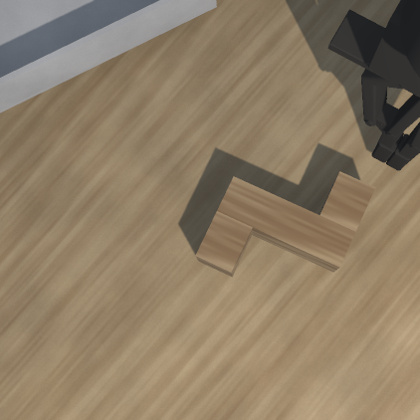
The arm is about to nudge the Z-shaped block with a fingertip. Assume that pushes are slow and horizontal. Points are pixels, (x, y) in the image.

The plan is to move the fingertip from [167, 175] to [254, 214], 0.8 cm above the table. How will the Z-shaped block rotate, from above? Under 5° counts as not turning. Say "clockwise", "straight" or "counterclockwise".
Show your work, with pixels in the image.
In the image, it goes mostly right.
The center of mass is at [284, 225].
The push's line passes through the center of mass.
Pushing right, through the center of mass, slides it with almost no turn.
Answer: straight
